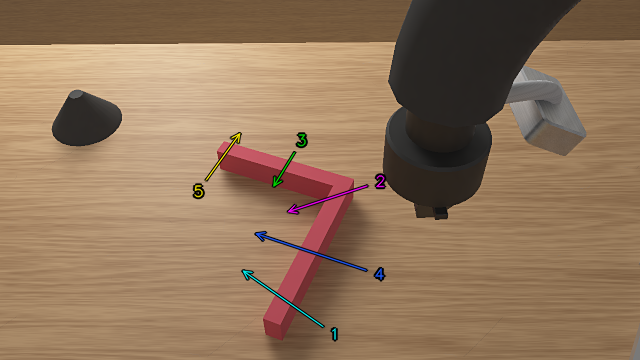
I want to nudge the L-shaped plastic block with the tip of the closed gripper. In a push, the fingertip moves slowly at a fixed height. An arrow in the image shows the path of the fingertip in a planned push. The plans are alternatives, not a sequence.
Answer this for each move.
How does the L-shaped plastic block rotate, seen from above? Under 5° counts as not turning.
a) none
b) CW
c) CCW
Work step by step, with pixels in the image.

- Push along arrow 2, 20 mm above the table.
Center of mass: [296, 214]
Path: [367, 185] to [288, 211]
Looking along the push, its line passes 1 mm right of the center of mass.
The fingertip meets that side 45° from head-on, so it slides along it, and the force ends up right of the center of mass.
That turns it counterclockwise.
Answer: c

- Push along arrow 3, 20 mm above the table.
Center of mass: [296, 214]
Path: [294, 152] to [273, 185]
Looking along the push, its line passes 33 mm right of the center of mass.
Pushing on the right turns it counterclockwise.
Answer: c
